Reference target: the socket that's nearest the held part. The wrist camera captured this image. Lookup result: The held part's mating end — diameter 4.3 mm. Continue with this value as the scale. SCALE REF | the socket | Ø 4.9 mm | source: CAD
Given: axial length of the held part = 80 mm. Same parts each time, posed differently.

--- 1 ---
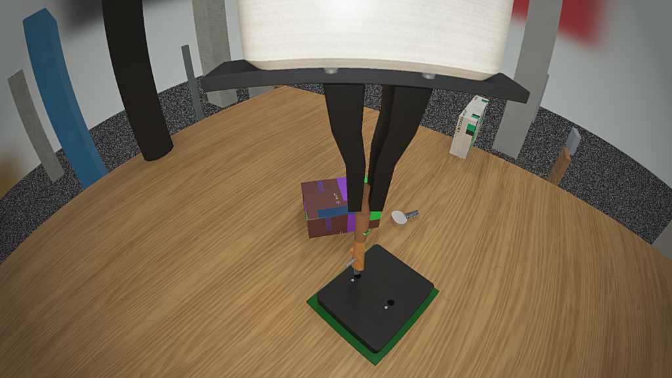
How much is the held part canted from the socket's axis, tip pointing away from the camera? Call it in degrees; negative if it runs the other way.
-2.8
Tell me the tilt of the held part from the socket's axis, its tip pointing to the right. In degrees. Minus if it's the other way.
0.3
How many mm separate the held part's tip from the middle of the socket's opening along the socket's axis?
4.8 mm

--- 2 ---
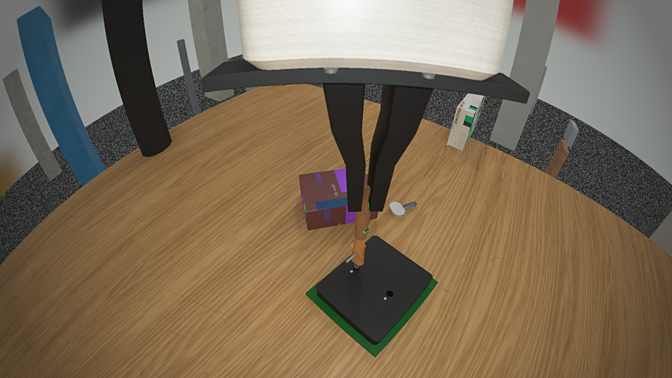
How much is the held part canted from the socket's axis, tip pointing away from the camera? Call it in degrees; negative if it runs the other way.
0.0
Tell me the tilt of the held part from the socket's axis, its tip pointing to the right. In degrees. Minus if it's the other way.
0.0
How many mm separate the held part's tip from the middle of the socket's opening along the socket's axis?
1.2 mm

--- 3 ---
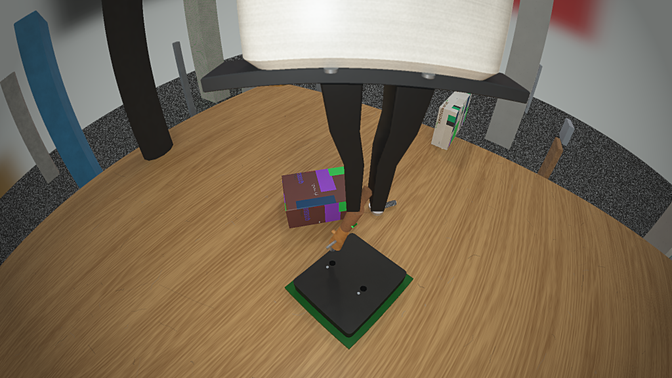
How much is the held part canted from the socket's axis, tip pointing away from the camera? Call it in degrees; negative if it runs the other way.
11.9
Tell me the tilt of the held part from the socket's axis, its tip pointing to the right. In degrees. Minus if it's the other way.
-13.5
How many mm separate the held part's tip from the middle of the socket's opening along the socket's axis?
11.1 mm

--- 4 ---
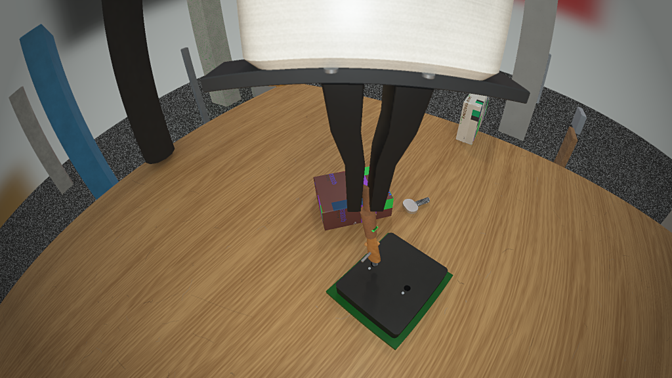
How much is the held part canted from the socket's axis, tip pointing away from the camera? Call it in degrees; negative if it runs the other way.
1.8
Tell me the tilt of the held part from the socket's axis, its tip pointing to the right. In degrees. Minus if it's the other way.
6.6
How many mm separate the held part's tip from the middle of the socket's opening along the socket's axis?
6.3 mm

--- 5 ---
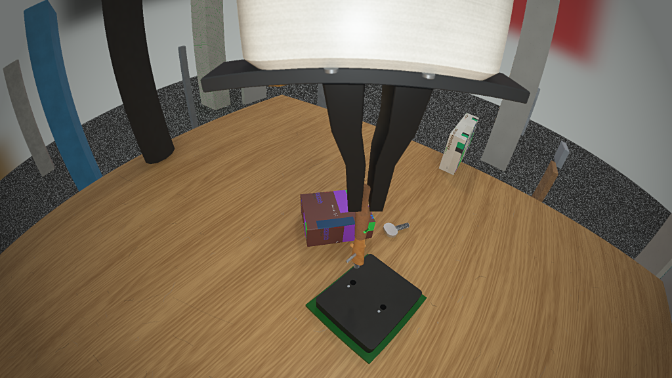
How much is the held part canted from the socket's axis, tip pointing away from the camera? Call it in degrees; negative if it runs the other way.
3.9
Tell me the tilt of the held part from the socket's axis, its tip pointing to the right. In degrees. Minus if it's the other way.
2.5
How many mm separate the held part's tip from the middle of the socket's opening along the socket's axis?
24.6 mm

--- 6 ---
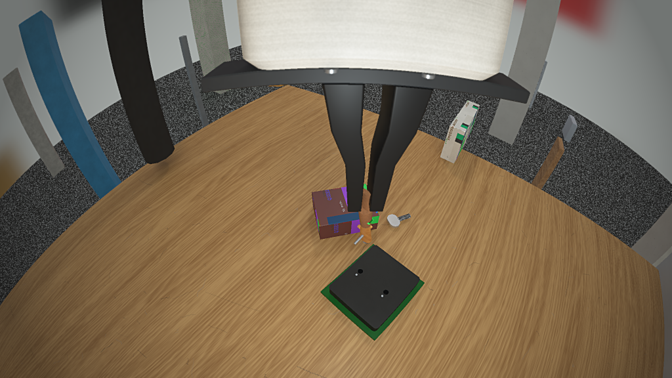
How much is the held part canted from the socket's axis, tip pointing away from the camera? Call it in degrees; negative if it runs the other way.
15.8
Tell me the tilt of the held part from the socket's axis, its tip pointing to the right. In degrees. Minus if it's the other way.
2.8
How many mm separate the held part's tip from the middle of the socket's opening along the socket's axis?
54.4 mm

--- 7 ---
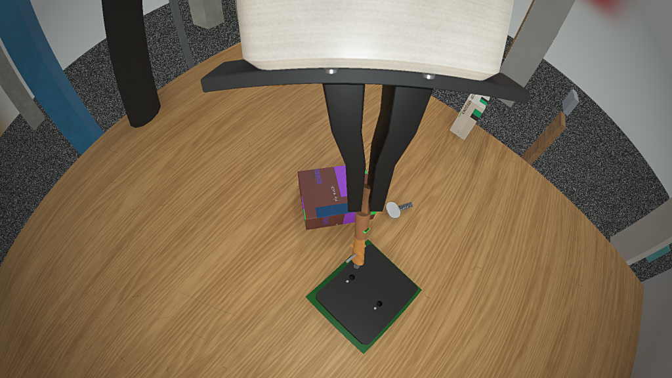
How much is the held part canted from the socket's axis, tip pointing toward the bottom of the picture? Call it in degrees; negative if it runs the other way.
16.9
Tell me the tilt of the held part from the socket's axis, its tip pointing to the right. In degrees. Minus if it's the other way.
4.5
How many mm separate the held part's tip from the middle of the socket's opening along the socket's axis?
Can't tell exactly from nearly end-on: probably 12 to 35 mm. A look from the side would help.

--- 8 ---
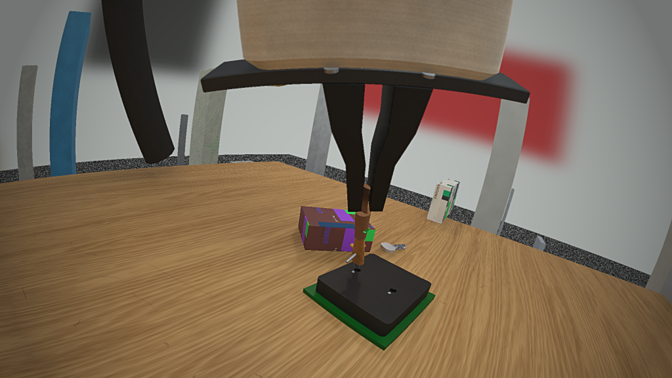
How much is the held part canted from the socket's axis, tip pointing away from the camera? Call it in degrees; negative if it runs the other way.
30.0
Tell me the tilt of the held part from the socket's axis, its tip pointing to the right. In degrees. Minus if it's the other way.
3.4
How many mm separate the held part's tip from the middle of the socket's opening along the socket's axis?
3.0 mm
